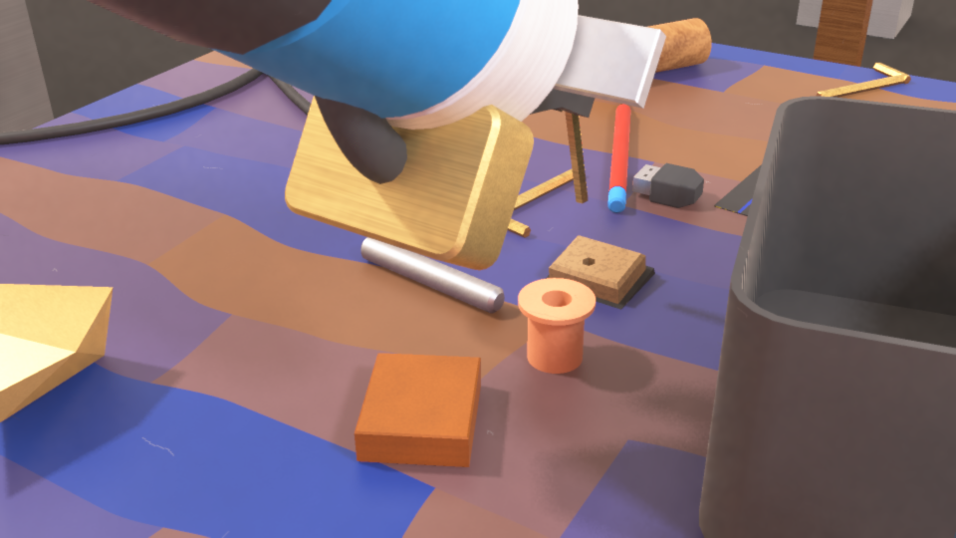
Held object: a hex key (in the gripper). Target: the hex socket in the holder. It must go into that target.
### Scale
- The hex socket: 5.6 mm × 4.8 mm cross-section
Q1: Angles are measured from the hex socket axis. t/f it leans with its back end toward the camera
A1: true

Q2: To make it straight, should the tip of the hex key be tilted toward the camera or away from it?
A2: The tip should be tilted 3° toward the camera.

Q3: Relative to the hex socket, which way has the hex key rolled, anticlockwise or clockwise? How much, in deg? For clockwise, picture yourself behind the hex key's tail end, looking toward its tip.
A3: Can't tell exactly from this view: somewhere between 16 deg clockwise and 13 deg anticlockwise. I'd look again from closer, or from another side.

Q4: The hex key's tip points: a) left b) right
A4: b

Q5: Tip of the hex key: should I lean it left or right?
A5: Left.

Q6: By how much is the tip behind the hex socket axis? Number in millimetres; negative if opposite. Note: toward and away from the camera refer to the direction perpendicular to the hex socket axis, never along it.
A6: -3.5

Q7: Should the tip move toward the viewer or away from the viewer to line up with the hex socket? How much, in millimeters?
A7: 3.5 mm away
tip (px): (582, 200)
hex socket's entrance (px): (588, 261)
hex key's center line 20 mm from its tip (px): (576, 154)
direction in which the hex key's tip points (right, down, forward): [0.16, 0.75, 0.64]
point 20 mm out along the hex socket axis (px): (587, 218)
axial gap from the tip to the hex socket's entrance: 30.8 mm
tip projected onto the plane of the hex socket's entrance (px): (583, 267)
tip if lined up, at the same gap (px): (587, 194)
